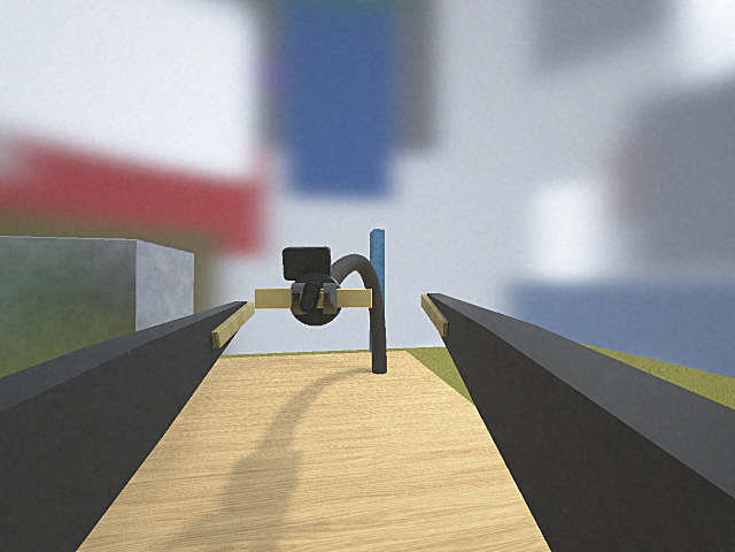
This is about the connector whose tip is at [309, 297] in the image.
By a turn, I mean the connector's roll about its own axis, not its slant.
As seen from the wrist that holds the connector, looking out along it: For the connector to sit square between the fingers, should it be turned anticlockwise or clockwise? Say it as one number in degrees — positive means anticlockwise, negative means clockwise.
-12

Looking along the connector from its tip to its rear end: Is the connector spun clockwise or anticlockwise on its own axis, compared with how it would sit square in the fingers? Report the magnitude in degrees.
clockwise, 12°

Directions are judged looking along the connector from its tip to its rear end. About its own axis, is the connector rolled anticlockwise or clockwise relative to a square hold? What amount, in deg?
clockwise, 12°

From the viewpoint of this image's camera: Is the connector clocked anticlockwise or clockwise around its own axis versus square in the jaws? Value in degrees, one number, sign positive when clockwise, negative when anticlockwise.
12
